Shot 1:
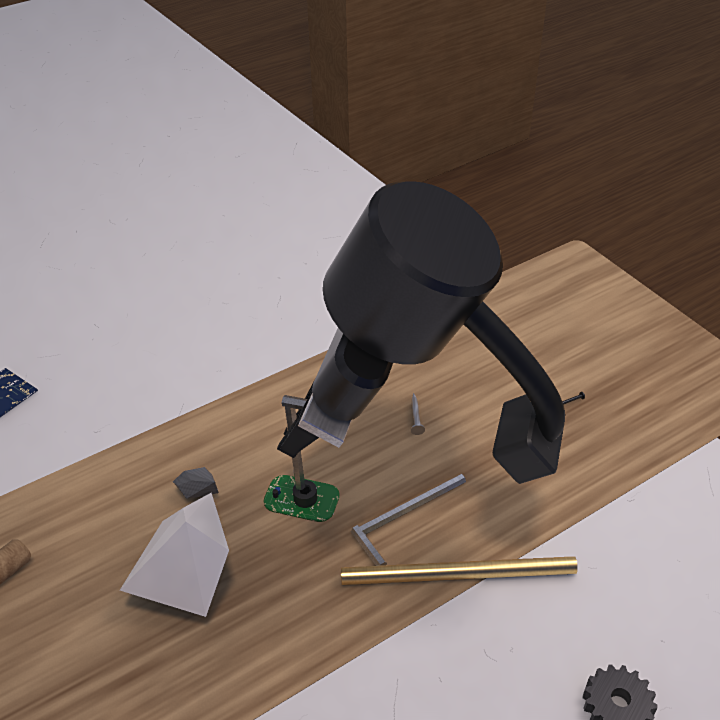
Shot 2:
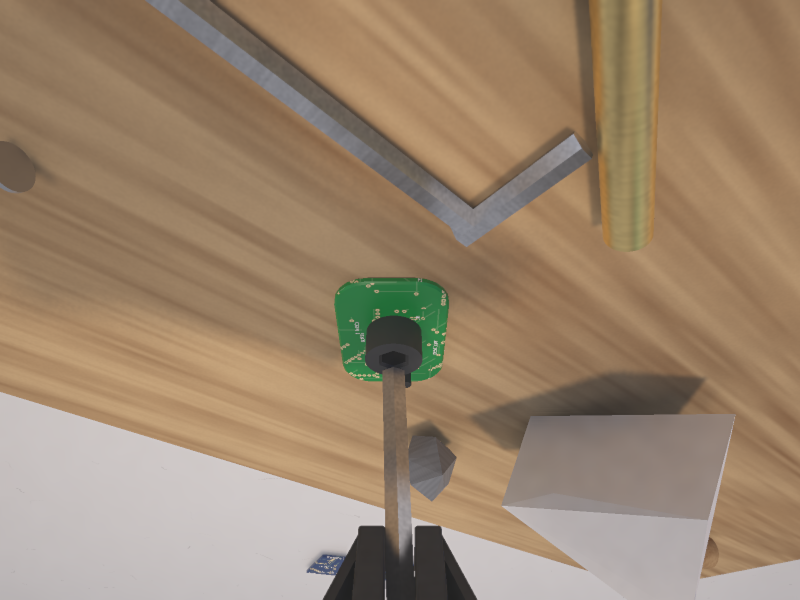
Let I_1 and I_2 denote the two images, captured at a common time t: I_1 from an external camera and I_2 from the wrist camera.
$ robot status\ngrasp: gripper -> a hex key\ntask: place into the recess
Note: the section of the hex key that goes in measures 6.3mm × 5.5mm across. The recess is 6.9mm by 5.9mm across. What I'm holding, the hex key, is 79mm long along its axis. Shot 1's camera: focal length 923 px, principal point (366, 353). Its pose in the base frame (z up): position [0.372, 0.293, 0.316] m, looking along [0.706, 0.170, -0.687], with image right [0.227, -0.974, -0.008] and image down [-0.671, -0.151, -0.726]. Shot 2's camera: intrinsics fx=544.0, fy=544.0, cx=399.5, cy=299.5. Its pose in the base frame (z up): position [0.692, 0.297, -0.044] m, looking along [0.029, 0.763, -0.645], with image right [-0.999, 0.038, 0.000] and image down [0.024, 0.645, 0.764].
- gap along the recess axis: 1.9 mm
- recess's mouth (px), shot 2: (393, 360)
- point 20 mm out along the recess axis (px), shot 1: (302, 467)
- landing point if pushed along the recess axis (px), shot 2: (393, 366)

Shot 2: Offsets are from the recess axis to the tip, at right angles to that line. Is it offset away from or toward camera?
Away

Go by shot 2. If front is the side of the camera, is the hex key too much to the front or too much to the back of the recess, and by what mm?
Too much to the back, 2.6 mm.
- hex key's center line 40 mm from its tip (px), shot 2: (398, 540)

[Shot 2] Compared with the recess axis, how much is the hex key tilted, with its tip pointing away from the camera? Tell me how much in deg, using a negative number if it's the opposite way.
-1

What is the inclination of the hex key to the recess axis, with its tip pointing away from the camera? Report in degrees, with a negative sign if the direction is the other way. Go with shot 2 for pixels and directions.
-1
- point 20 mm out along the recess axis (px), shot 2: (393, 434)
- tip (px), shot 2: (393, 372)
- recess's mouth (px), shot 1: (304, 489)
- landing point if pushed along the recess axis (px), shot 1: (300, 488)
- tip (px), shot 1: (300, 486)

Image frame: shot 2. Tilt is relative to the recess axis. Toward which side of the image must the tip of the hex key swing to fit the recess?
Right

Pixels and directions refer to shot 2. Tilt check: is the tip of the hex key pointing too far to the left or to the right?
left
